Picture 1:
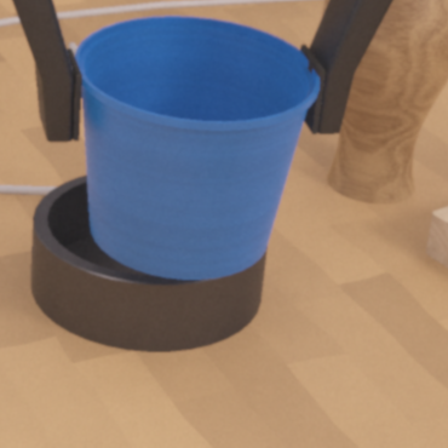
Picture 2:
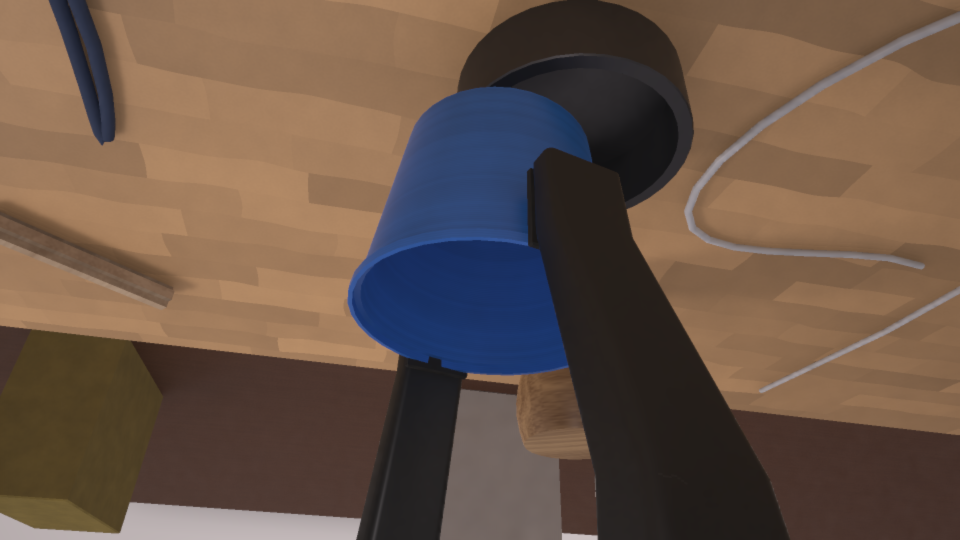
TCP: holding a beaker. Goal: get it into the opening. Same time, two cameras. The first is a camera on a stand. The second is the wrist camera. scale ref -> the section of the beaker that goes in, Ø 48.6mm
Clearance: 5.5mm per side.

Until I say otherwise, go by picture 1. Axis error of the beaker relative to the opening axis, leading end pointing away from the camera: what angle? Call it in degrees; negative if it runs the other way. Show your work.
If it were straight, the beaker would be seen about 61° from end-on
It's seen about 59° from end-on
Its tail end leans 61 - 59 = 2° nearer to the camera, so its leading end points further from the camera
Answer: 2

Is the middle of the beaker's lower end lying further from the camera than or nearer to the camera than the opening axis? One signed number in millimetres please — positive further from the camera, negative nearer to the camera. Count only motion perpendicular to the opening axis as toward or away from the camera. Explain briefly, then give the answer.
Picture 1: leading end at [179, 229], opening at [150, 221]
Picture 2: leading end at [498, 158], opening at [571, 152]
Let g be the gap along the axis, d the offset away from picture 1's camera, and s the offset to the right in picture 1
s ≈ 8.1 mm
In picture 1 it looks -1.6 mm out along the axis: 0.87 g + 0.48 d - 0.01 s = -1.6
In picture 2 it looks -19.5 mm across the axis (right is positive): 0.63 d - 0.77 s = -19.5
Solving: g = 9.9 mm, d = -21.1 mm
Answer: -21.1

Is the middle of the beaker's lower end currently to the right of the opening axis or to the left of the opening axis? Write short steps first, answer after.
Leading end at [179, 229], opening at [150, 221]
Gap along the axis ≈ 9.8 mm
Pushed straight in, it lands at [176, 261]
Its miss has a component of 28.7 px to the right
Scale that way ≈ 3.56 px/mm
Offset = 28.7 / 3.56 = 8.1 mm
Answer: right
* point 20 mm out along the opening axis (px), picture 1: [155, 159]
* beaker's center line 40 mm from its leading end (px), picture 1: [193, 98]
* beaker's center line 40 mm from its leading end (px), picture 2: [489, 283]
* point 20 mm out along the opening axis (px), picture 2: [574, 206]
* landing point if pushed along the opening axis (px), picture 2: [498, 131]

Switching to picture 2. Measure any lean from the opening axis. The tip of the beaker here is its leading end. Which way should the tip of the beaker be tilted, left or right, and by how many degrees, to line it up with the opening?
Left, 2 degrees

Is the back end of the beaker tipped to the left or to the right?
left
